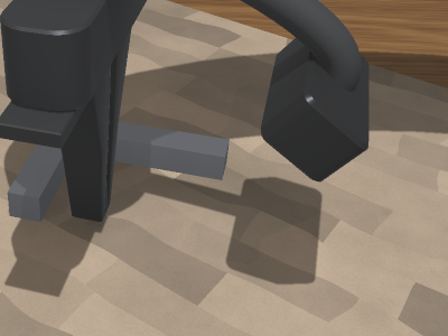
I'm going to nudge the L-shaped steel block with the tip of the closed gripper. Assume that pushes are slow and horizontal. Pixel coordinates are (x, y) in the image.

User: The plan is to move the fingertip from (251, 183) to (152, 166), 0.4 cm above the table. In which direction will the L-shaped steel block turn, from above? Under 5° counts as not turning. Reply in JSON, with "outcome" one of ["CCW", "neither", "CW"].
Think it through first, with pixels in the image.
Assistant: In the image, it goes mostly left.
The center of mass is at (103, 154). Projected to the push's height, it's at (103, 159).
The push's line passes through the center of mass.
Pushing left, through the center of mass, slides it with almost no turn.
Answer: {"outcome": "neither"}
